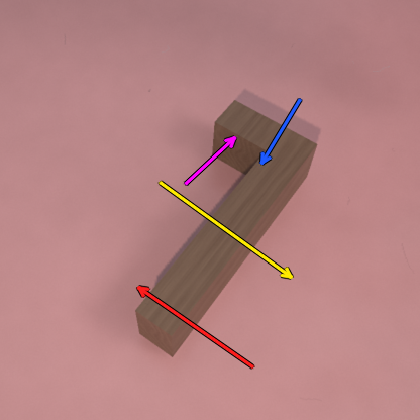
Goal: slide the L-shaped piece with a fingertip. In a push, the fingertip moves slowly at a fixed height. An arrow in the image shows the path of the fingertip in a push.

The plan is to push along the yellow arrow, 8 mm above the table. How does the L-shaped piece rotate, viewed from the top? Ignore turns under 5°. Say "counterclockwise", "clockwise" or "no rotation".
counterclockwise
